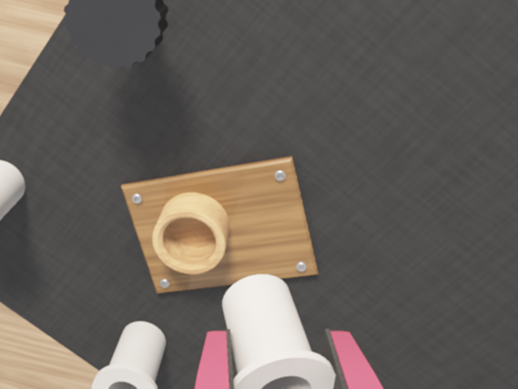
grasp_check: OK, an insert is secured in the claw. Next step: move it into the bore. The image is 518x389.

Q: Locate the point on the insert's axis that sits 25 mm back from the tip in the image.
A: (278, 376)
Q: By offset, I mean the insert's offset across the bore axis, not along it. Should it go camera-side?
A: No.
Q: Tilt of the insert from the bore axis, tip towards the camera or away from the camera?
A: Towards
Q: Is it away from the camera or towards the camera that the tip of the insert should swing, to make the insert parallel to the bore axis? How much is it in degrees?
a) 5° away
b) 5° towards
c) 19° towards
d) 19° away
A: a
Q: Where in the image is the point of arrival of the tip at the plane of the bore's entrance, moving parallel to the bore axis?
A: (263, 226)
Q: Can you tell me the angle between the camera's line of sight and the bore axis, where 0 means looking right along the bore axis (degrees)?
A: 35°
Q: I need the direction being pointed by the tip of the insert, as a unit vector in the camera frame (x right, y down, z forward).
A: [-0.15, -0.48, 0.86]
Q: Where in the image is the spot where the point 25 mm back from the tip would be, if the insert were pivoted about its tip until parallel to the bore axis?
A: (249, 366)
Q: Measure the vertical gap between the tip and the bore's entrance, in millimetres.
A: 39.5 mm
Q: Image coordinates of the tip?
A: (256, 299)
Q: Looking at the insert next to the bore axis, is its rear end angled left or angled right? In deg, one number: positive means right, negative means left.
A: 18
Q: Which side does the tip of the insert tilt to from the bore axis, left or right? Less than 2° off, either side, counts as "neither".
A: Left
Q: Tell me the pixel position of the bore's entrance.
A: (188, 243)
